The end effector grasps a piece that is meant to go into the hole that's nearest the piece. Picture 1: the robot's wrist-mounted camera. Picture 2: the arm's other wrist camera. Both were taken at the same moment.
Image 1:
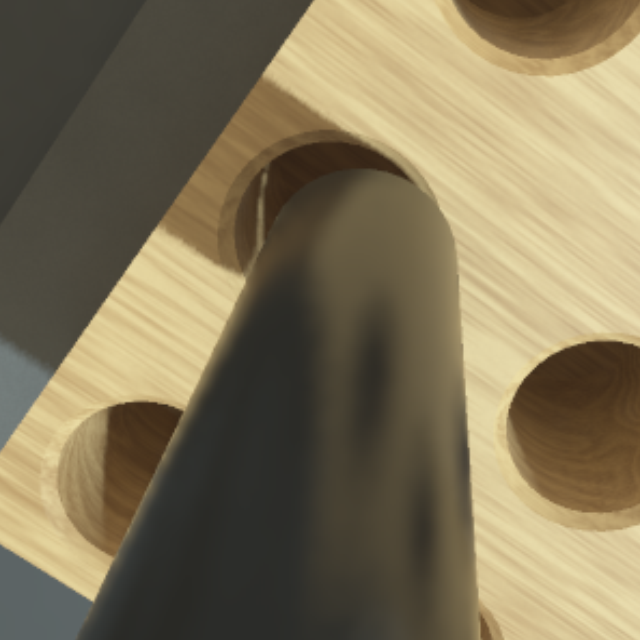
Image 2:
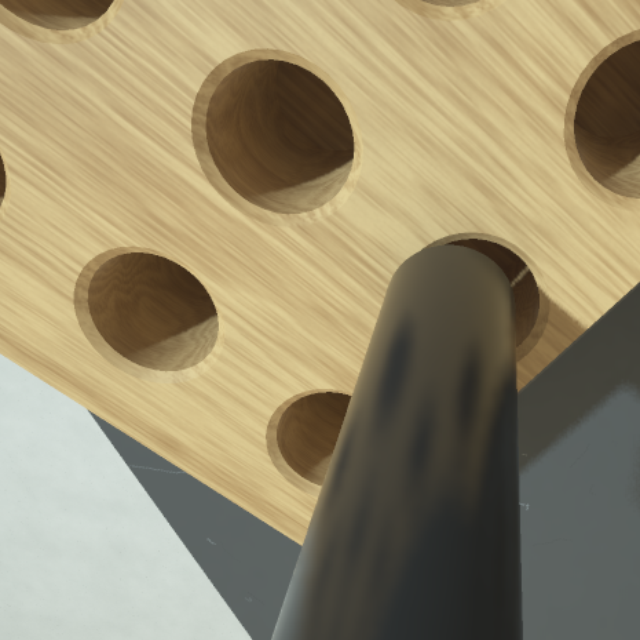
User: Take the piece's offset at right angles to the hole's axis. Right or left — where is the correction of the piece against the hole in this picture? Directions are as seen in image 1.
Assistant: Left

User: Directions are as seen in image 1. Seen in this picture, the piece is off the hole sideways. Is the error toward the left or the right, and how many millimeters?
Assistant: Toward the right, 4.7 mm

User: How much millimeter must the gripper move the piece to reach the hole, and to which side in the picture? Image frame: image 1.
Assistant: 4.7 mm to the left
